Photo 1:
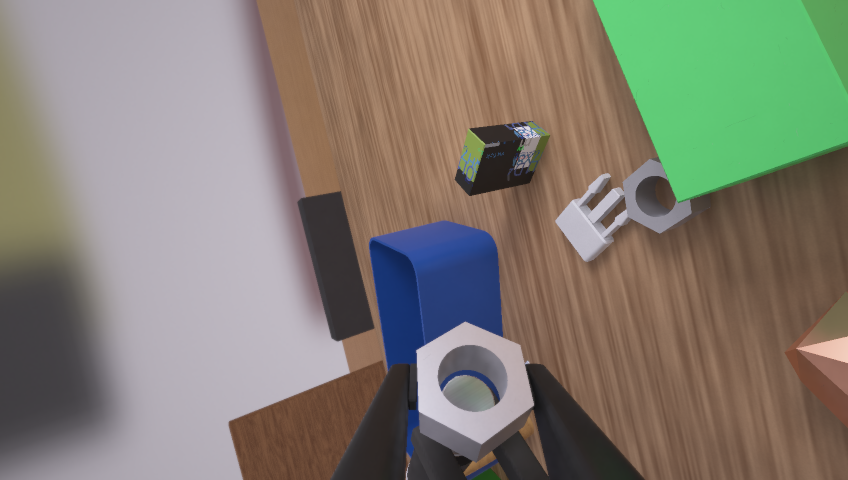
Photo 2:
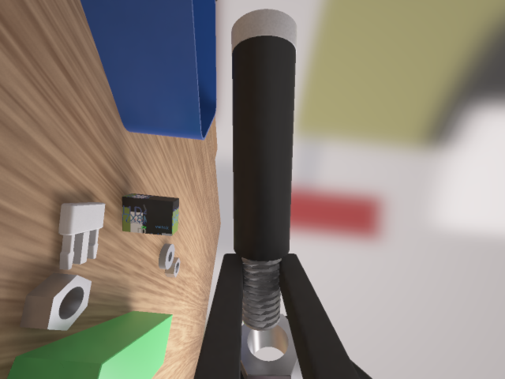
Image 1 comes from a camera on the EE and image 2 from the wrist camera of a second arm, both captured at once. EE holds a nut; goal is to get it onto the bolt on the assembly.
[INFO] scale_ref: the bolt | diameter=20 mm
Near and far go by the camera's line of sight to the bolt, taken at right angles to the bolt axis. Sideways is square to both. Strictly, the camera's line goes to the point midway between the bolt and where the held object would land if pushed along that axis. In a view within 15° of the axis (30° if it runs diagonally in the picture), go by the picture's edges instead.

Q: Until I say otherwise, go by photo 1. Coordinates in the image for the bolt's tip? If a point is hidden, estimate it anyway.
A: [468, 401]
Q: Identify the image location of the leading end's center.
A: [468, 399]
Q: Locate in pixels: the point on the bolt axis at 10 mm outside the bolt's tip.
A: [473, 390]
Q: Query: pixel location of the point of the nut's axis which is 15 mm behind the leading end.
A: [472, 379]
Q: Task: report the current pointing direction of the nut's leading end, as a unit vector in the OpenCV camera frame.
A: [0.00, 0.69, 0.72]
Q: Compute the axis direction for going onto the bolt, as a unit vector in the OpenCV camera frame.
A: [-0.11, 0.65, 0.75]
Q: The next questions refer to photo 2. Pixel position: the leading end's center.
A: [267, 339]
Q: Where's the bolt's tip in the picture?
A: [260, 316]
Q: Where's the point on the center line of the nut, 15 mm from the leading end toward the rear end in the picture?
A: [269, 363]
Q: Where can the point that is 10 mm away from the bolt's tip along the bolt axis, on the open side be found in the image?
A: [260, 334]
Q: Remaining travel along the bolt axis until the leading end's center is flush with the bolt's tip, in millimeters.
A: 11 mm
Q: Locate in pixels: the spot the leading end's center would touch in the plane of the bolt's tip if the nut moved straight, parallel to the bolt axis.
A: [268, 319]
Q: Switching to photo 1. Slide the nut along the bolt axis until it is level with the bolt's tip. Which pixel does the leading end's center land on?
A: [462, 411]
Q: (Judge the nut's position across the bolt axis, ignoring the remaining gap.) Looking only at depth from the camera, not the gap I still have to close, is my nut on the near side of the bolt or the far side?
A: It's on the near side.
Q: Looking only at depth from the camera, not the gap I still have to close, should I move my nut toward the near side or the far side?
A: Toward the far side.
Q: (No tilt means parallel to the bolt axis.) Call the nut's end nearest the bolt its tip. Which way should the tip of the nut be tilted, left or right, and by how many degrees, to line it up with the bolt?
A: Left, 6.9 degrees
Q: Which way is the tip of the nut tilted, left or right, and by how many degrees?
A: Right, 6.9 degrees
